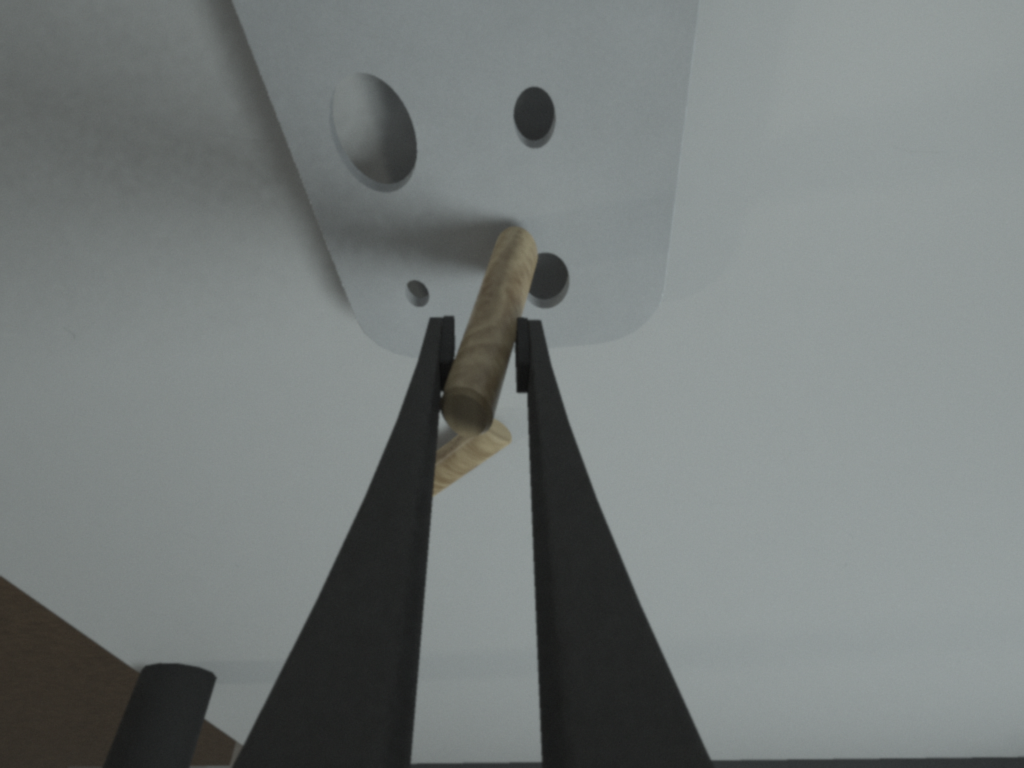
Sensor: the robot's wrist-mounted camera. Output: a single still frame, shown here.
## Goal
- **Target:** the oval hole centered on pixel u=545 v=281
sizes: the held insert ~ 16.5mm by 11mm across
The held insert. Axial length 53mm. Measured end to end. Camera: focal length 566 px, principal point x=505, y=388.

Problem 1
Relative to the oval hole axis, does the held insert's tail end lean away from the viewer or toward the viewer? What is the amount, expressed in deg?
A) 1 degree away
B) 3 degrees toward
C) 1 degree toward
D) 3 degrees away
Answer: D
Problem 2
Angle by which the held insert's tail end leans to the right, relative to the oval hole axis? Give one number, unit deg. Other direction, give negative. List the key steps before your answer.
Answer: Tip at x=516, y=251
50 mm back along its center line: x=468, y=406
If it were straight, that would be at x=523, y=397
The difference has a component of 57.2 px to the left
At about 5.06 px/mm, that's 57.2 / 5.06 = 11.3 mm
Its tail end leans asin(11.3 / 50) = 13° that way, so its tip points to the right
Answer: -13
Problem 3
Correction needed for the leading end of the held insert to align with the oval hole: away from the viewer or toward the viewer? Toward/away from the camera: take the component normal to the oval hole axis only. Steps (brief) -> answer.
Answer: Tip at x=516, y=251, oval hole at x=545, y=281
Gap along the axis ≈ 1.3 mm
Pushed straight in, it lands at x=516, y=248
Its miss has a component of 35.6 px toward the viewer
Scale that way ≈ 3.2 px/mm
Offset = 35.6 / 3.2 = 11.1 mm
Answer: away
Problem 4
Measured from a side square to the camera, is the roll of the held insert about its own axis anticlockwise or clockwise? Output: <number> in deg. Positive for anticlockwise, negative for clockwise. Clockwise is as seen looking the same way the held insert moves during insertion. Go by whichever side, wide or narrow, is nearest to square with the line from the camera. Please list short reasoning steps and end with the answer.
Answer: Across its tip, its midline runs from x=499, y=248 to x=533, y=254
Square to the camera, that would run from x=500, y=246 to x=533, y=256
So it's rolled about 11° anticlockwise
Answer: 11
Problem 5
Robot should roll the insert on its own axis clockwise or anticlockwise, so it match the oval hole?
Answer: anticlockwise
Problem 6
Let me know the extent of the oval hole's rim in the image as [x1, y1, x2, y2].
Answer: [521, 252, 569, 308]
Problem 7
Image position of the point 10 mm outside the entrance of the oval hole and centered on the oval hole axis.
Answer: x=547, y=305
